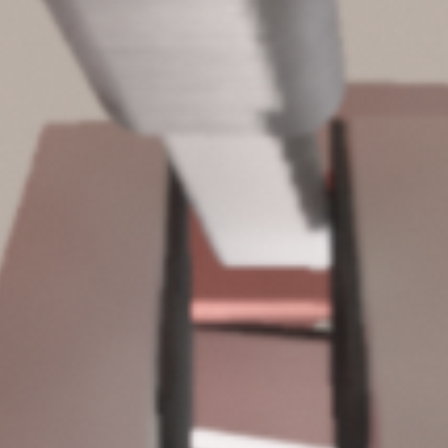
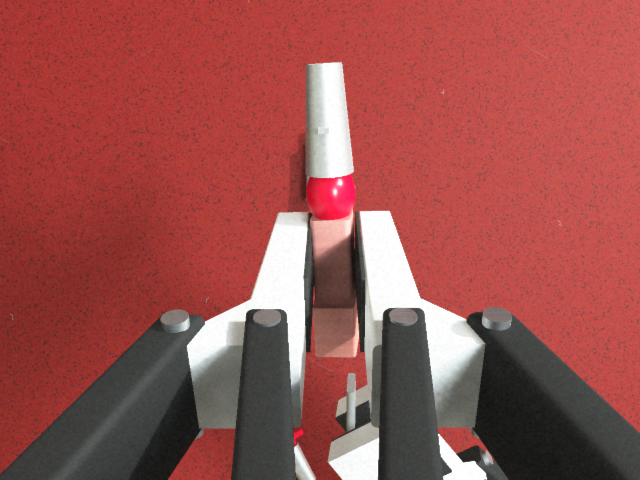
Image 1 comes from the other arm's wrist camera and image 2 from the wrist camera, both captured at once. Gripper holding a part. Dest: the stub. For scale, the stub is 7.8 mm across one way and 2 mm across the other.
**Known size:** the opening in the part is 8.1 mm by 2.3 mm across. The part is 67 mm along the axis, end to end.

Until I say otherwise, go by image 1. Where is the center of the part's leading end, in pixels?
(277, 235)

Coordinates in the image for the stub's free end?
(277, 250)

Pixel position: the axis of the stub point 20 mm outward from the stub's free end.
(293, 298)

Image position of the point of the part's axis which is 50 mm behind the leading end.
(225, 304)

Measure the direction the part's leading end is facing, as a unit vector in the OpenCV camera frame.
[0.07, -0.11, -0.99]

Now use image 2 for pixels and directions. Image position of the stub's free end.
(351, 382)

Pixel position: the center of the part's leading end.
(338, 342)

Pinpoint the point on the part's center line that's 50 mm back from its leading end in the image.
(328, 141)

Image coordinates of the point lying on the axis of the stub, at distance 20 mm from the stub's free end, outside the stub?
(351, 317)

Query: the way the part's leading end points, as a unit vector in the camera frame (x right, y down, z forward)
[0.06, 0.95, 0.30]

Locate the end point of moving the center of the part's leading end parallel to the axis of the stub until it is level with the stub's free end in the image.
(339, 380)

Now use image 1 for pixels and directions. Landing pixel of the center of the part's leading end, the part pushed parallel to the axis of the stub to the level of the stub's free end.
(266, 202)

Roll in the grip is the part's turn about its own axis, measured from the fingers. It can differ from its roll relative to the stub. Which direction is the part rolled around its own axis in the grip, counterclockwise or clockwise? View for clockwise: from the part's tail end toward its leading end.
clockwise

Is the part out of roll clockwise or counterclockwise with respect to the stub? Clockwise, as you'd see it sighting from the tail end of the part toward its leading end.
clockwise

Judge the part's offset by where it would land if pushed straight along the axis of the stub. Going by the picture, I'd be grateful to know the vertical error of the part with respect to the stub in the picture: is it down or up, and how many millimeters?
Up, 3.2 mm

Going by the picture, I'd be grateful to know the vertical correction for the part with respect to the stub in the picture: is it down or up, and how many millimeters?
Down, 3.2 mm

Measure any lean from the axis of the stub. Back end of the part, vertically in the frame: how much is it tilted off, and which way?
3°, up

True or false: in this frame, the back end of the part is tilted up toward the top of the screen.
True

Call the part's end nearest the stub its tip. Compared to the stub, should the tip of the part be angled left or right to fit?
Left.

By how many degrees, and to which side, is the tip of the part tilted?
8° to the right

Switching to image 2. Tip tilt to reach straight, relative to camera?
9° away from the camera.
